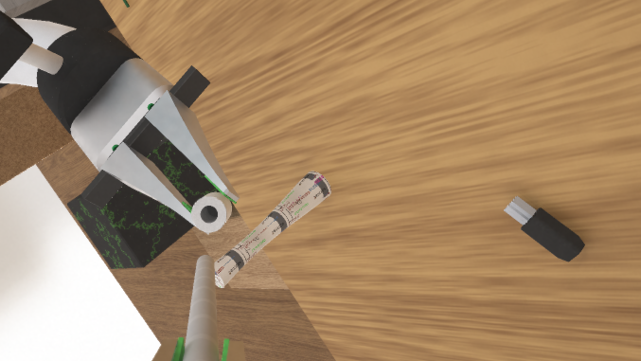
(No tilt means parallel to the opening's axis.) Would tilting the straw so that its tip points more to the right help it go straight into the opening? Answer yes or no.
yes
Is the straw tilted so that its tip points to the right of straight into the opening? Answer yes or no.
no
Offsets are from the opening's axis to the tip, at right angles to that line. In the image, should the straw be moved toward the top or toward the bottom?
Top
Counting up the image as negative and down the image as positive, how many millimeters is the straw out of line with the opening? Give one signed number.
+19.2 mm
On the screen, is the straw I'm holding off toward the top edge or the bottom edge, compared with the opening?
bottom
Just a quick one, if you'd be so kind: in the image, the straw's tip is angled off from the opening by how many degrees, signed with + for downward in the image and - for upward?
+2°
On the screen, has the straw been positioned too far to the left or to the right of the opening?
It has been positioned too far to the right.
